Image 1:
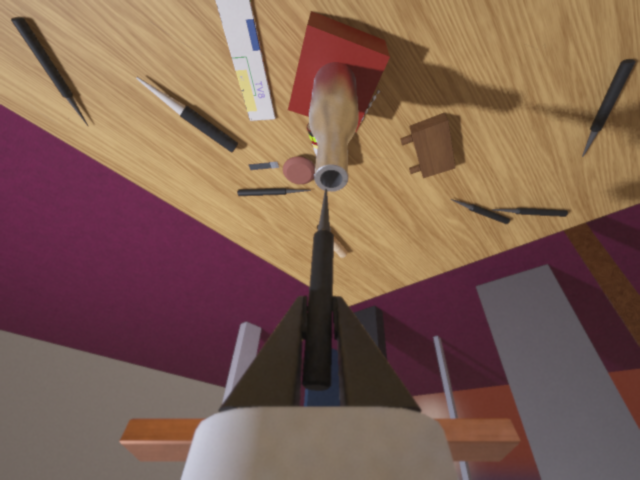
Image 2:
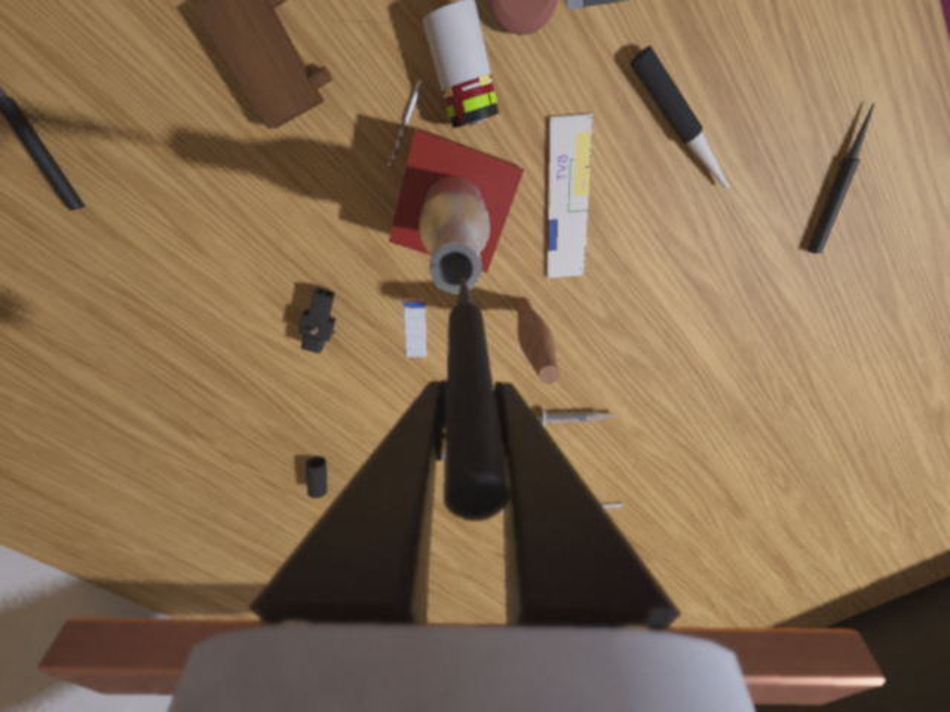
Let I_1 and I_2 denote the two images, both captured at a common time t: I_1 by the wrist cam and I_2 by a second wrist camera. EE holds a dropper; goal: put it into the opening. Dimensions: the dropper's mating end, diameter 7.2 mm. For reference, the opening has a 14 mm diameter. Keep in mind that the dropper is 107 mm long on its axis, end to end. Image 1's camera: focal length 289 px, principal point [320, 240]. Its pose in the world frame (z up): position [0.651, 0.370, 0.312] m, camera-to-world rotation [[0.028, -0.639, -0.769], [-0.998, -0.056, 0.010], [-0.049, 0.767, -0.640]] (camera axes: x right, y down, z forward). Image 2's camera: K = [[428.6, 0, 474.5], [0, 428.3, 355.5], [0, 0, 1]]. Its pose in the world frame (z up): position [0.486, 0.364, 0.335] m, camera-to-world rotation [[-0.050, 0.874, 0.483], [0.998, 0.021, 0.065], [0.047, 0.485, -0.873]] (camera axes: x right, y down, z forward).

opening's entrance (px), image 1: [331, 179]
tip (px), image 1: [326, 189]
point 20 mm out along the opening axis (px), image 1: [330, 201]
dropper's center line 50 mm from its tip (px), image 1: [322, 258]
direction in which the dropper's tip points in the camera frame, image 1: [0.05, -0.77, 0.64]
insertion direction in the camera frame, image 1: [0.05, -0.77, 0.64]
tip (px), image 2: [463, 279]
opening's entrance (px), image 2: [455, 269]
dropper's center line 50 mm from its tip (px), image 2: [467, 339]
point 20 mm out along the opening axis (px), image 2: [455, 286]
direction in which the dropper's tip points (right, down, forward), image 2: [-0.04, -0.48, 0.87]
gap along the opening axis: 0.0107 m
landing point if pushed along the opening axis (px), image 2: [462, 270]
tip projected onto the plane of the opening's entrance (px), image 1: [326, 178]

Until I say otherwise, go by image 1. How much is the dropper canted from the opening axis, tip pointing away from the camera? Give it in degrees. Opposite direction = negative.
0
